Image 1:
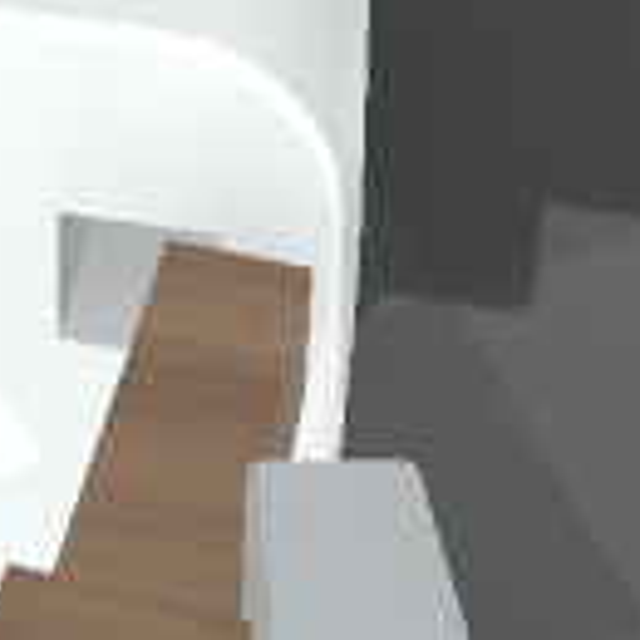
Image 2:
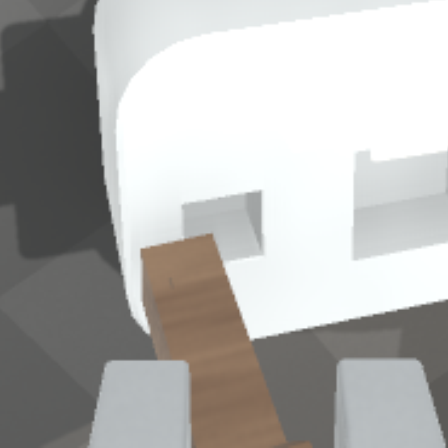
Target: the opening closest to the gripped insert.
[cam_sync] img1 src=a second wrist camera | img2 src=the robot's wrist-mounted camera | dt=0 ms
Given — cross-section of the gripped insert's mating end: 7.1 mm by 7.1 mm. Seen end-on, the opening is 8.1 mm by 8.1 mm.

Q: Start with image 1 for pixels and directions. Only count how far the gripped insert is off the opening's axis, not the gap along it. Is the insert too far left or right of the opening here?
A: right

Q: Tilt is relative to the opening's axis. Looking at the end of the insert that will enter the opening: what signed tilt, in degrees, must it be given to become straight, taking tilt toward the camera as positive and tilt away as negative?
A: 6°

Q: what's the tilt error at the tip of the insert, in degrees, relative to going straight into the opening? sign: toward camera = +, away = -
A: -6°

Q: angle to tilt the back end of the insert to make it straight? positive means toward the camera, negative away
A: -6°

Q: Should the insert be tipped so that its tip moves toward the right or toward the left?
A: Its tip should move toward the left.

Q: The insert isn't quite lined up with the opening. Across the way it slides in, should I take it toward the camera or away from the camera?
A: away

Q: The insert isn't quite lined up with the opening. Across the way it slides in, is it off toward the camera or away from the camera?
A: toward

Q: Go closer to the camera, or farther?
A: Farther.
